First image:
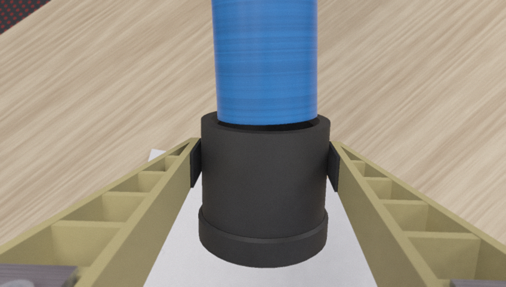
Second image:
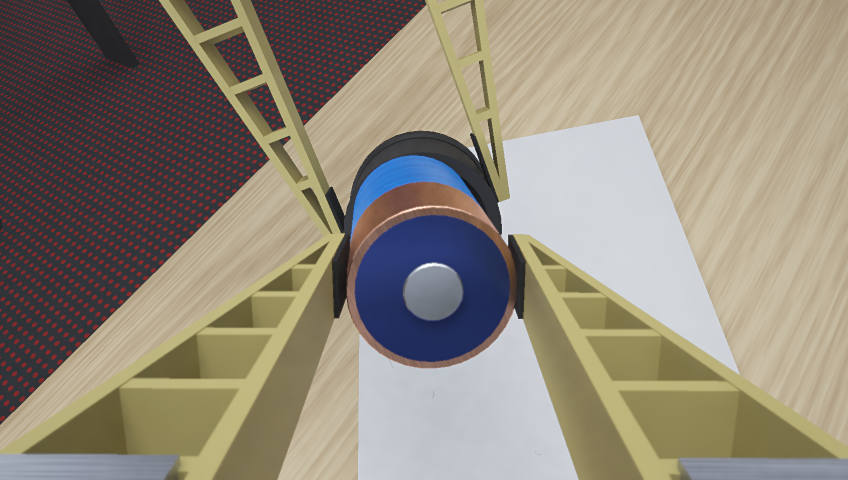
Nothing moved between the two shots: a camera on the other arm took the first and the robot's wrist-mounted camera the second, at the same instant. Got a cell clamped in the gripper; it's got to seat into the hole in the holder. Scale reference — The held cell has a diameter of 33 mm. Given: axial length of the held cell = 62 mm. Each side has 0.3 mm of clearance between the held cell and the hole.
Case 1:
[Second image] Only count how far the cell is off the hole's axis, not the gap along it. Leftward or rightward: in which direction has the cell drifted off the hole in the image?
Leftward

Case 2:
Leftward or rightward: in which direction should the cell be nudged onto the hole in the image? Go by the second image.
Rightward
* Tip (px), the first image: [267, 116]
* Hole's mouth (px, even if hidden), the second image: [422, 231]
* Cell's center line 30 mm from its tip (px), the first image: [264, 22]
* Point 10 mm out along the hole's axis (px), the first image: [266, 89]
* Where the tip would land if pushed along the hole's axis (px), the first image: [267, 122]
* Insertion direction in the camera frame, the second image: [-0.01, -0.26, 0.97]
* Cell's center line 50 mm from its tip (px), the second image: [428, 272]

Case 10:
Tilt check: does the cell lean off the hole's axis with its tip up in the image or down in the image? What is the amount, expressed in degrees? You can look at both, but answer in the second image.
Up, 1°

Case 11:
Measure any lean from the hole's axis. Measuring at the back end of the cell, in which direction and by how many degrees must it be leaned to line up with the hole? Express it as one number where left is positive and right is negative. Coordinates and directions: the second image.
+4°

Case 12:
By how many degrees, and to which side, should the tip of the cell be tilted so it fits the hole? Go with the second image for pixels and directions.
4° to the right
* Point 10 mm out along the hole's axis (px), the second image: [423, 240]

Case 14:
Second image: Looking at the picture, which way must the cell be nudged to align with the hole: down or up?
Down
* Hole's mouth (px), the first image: [265, 118]
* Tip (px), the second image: [413, 214]
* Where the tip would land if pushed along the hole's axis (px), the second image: [413, 212]
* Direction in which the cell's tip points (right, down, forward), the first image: [0.03, 0.97, 0.22]
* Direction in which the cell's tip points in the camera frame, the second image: [-0.08, -0.27, 0.96]
